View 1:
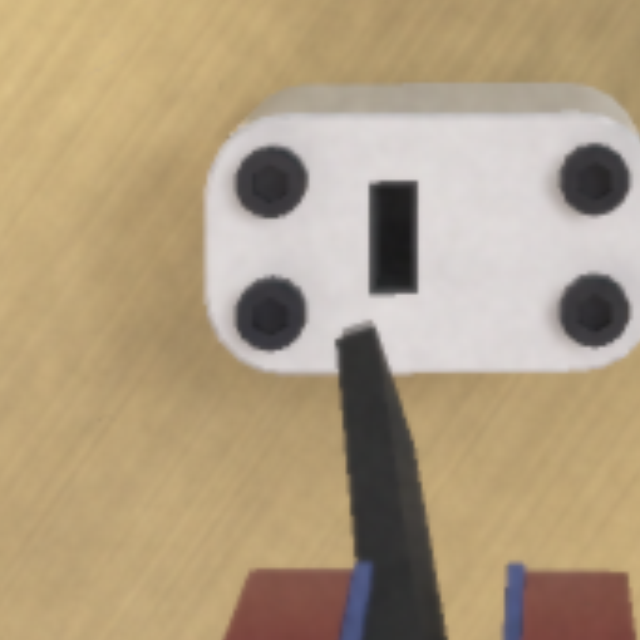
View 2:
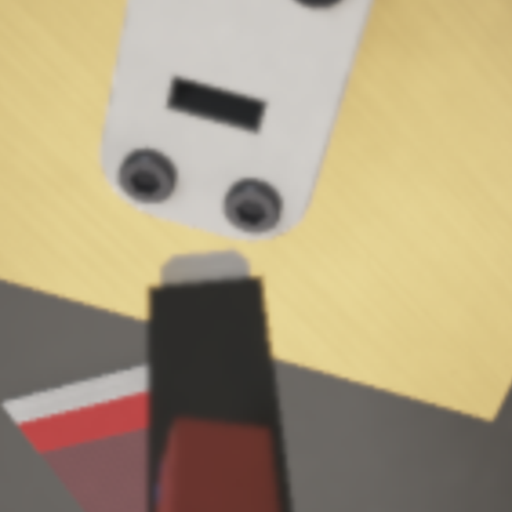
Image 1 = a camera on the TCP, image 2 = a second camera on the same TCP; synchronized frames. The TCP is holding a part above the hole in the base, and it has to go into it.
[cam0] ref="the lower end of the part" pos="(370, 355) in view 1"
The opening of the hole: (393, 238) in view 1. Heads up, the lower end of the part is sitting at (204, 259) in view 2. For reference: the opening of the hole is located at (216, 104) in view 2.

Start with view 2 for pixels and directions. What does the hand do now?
Swing the part's rear end 12° left and 8° away from the camera, pivoting on its tip. Roll it 17° clockwise, as seen from its rear end. Move the part 3.4 mm left. Then slide it straight in.
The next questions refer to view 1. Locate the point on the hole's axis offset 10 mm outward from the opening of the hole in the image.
(387, 267)
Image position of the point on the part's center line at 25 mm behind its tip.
(399, 576)
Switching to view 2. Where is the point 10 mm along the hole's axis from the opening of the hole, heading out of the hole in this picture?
(194, 164)
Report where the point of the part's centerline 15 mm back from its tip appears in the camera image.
(211, 373)
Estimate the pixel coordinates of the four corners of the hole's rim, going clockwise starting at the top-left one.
(176, 79), (262, 103), (255, 130), (170, 106)
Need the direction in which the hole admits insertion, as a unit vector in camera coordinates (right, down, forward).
[0.21, -0.68, 0.71]
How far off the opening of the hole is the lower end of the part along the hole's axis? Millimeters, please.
21.3 mm
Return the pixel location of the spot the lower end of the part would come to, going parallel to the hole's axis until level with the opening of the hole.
(249, 119)
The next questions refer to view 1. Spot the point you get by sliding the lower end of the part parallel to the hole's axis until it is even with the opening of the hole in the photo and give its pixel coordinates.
(386, 279)
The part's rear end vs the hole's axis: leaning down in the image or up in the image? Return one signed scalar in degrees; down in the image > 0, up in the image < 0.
12
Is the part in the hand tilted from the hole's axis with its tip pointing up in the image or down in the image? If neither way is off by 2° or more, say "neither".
Up
